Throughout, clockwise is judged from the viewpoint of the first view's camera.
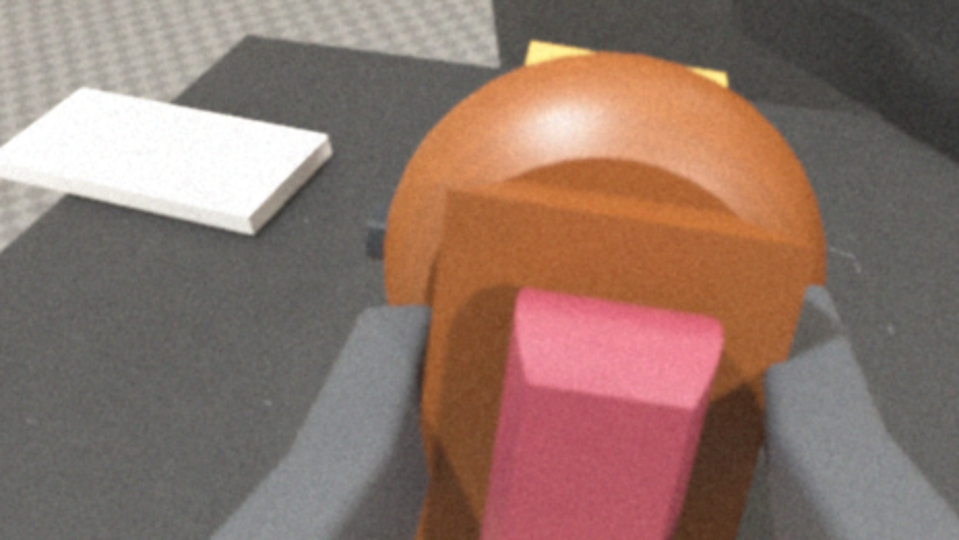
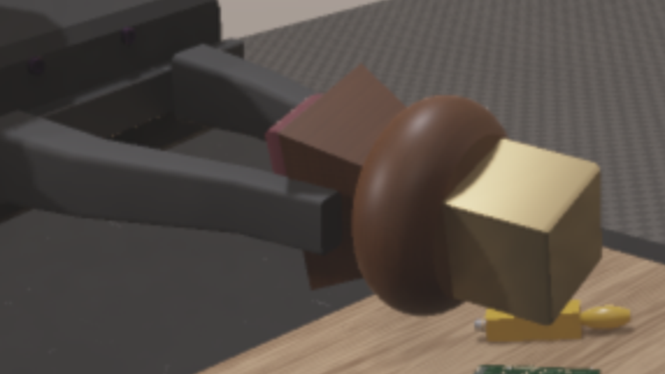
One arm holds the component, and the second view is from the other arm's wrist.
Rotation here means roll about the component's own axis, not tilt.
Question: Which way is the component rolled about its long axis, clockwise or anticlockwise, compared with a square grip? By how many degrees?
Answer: 14° clockwise
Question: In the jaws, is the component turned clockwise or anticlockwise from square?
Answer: clockwise
